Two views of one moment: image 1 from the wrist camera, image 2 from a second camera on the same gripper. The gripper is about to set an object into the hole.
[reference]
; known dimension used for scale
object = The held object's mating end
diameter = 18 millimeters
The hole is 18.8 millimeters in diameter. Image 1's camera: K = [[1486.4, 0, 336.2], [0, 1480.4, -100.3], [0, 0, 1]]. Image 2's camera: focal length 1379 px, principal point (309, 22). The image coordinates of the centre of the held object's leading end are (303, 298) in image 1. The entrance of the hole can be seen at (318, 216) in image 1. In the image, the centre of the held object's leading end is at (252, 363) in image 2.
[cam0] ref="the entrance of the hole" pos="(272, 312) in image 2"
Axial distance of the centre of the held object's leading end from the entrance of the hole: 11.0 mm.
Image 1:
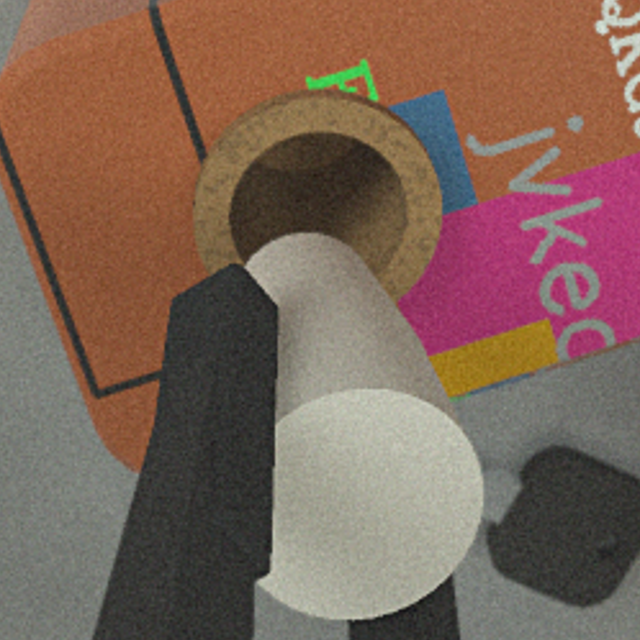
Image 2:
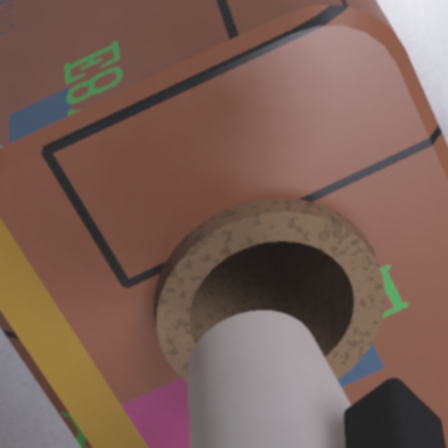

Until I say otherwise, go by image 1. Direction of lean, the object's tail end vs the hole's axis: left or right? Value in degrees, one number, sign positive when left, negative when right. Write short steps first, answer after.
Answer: Tip at (303, 298)
30 mm back along its center line: (348, 466)
If it were straight, that would be at (329, 477)
The difference has a component of 20.6 px right
At about 12.79 px/mm, that's 20.6 / 12.79 = 1.6 mm
Its tail end leans asin(1.6 / 30) = 3° that way, so its tip points left
So: -3

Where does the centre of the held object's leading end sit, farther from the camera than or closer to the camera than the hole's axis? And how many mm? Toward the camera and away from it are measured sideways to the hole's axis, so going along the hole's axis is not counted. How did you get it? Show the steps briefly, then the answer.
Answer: Image 1: tip at (303, 298), hole at (318, 216)
Image 2: tip at (252, 363), hole at (272, 312)
Let g be the gap along the axis, d the offset away from image 1's camera, and s the offset to the right in image 1
s ≈ -2.9 mm
In image 1 it looks 7.5 mm out along the axis: 0.41 g + 0.91 d + 0.02 s = 7.5
In image 2 it looks 4.5 mm out along the axis: 0.6 g + 0.03 d + 0.8 s = 4.5
Solving: g = 11.2 mm, d = 3.3 mm
So: 3.3 mm farther

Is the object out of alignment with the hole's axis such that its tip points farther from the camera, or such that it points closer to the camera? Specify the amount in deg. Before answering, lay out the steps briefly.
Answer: Tip at (303, 298)
30 mm back along its center line: (348, 466)
If it were straight, that would be at (329, 477)
The difference has a component of 7.2 px closer to the camera
At about 11.36 px/mm, that's 7.2 / 11.36 = 0.6 mm
Its tail end leans asin(0.6 / 30) = 1° that way, so its tip points farther from the camera
So: 1° farther
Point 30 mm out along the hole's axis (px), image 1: (346, 361)
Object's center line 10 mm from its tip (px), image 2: (271, 430)
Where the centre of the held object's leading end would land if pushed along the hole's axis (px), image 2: (237, 301)
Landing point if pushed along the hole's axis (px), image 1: (296, 250)
